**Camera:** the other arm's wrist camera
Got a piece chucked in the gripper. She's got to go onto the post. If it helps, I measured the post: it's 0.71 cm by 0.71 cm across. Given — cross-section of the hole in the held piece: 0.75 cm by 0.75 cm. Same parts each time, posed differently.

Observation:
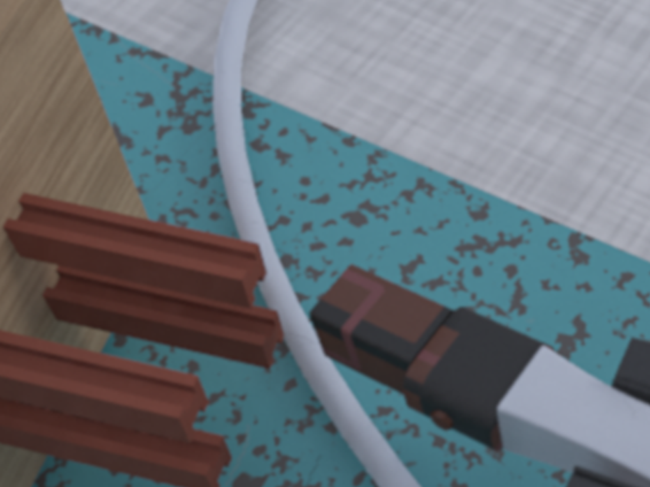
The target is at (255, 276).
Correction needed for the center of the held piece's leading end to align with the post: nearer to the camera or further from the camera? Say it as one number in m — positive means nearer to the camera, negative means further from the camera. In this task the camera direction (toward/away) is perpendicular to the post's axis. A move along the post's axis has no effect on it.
+0.0036
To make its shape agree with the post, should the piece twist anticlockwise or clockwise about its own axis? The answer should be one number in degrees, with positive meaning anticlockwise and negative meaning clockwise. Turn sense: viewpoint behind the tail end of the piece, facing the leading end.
0
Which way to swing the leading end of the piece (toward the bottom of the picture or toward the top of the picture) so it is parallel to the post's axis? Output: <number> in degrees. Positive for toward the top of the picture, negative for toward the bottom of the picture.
-11
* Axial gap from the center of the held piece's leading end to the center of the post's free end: 0.0125 m

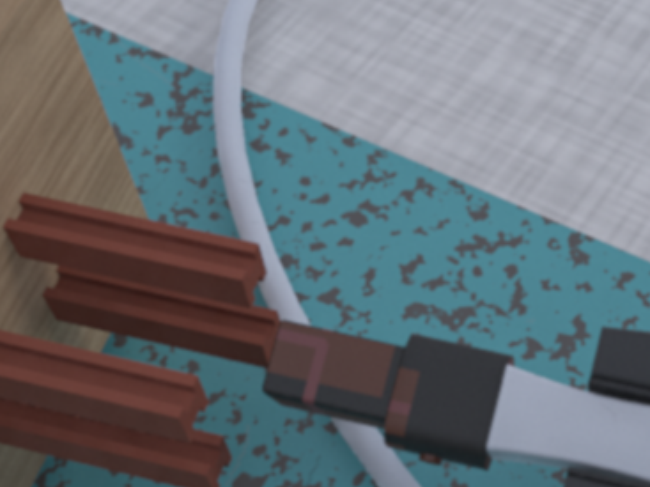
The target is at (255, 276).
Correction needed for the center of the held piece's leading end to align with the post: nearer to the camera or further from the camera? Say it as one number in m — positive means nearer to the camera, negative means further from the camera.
-0.0023
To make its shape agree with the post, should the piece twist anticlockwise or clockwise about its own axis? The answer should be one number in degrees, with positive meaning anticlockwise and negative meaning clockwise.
-21
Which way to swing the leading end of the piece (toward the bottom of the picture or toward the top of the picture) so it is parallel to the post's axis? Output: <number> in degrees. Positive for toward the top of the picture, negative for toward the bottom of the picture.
0
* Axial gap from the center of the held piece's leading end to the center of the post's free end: 0.0074 m

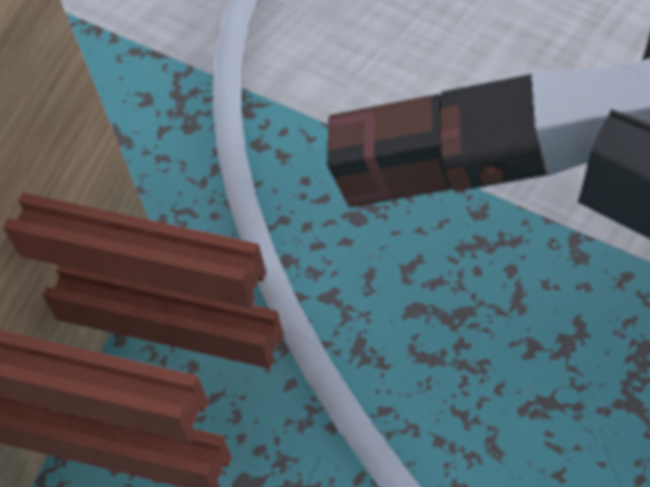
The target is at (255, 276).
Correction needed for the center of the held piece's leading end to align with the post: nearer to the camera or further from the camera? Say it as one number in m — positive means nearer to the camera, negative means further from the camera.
+0.0189
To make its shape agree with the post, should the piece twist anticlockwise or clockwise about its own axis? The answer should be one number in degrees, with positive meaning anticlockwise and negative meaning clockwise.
-3
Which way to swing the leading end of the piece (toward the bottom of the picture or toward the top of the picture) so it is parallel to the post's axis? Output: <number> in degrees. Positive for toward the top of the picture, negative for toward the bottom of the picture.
+21
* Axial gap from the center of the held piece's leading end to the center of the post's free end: 0.0037 m

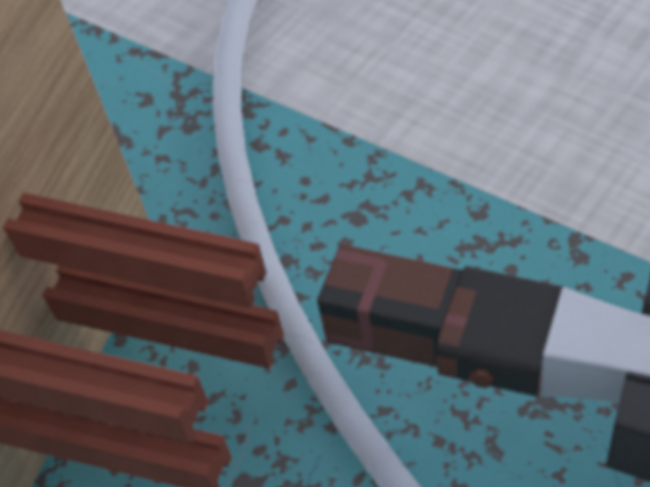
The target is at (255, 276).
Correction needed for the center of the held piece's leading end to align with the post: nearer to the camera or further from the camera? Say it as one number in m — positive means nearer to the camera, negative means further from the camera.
0.0000
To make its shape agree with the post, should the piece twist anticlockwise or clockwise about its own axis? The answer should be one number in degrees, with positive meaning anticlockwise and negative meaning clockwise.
0
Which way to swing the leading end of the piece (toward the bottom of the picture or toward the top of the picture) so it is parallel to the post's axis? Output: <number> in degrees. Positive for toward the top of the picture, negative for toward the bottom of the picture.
0
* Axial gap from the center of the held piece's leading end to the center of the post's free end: 0.0123 m

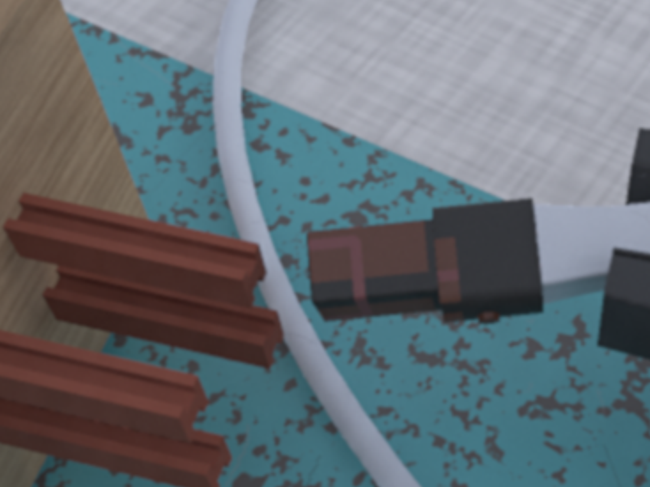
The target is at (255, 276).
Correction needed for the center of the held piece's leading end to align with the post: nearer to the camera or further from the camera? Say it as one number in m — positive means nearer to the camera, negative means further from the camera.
+0.0011
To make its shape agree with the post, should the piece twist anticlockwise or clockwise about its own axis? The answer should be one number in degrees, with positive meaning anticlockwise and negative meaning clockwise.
-21
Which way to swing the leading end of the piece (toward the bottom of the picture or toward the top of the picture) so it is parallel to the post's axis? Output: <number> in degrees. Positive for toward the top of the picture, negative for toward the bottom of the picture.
+18
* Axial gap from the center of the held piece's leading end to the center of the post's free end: 0.0088 m

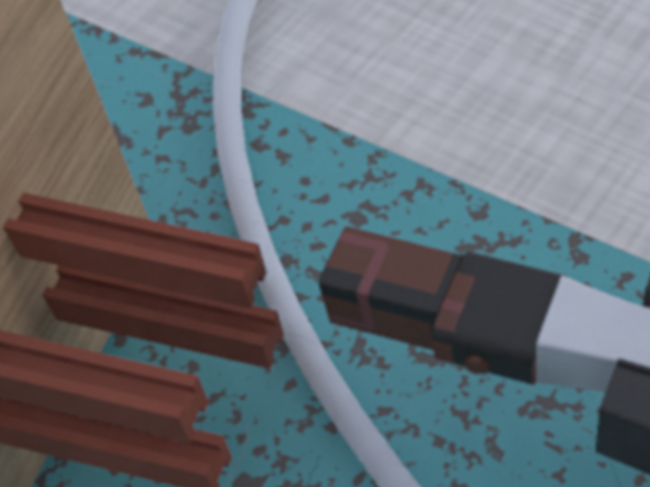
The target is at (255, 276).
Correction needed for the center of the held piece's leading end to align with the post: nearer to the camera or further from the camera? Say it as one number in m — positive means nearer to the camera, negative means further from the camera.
+0.0023
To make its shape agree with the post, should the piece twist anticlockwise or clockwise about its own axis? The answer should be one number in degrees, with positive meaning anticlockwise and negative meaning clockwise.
-2
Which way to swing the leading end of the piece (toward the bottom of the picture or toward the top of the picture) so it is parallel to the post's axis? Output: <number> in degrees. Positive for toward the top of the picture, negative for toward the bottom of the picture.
-2
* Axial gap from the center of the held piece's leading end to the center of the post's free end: 0.0117 m

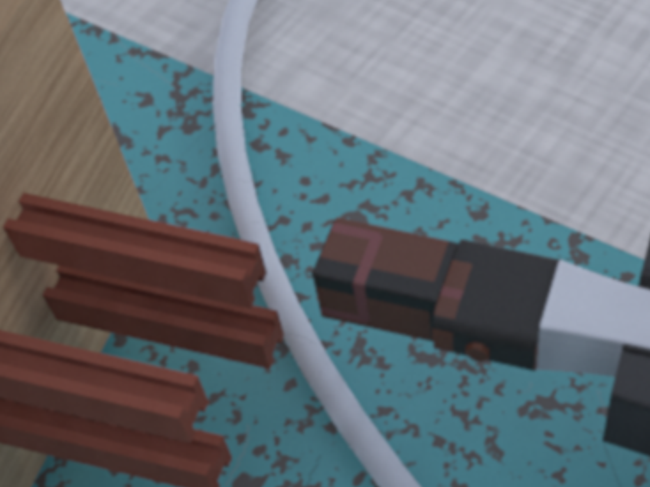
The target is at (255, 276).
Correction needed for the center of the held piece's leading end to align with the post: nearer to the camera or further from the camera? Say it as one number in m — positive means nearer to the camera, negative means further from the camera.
-0.0005
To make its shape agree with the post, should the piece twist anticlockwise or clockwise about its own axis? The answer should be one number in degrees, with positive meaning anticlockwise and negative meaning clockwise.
0
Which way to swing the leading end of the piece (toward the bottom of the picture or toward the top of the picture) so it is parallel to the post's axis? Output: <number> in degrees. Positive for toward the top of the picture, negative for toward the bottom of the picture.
0
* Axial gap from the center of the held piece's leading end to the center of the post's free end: 0.0110 m

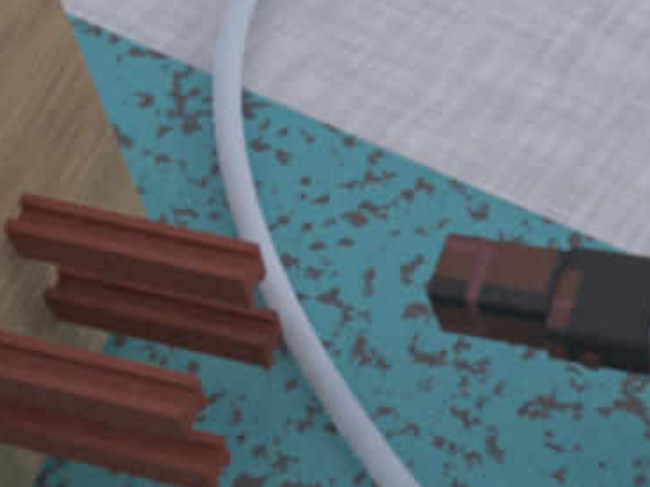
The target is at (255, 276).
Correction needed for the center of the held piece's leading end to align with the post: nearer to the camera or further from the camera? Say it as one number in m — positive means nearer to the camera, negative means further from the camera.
+0.0038
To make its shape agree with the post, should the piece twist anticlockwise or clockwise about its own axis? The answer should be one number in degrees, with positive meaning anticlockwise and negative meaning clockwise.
-5
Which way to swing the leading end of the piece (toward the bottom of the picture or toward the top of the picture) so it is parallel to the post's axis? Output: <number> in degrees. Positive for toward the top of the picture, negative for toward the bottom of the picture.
+3
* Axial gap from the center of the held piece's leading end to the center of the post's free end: 0.0279 m
